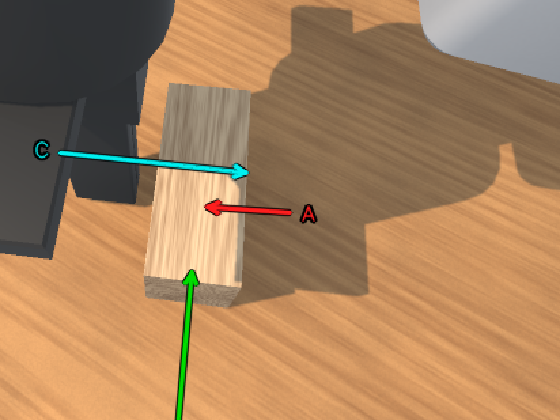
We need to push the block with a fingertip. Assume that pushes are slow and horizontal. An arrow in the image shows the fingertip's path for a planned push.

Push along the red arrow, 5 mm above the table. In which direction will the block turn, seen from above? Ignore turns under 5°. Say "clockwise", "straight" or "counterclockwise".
straight
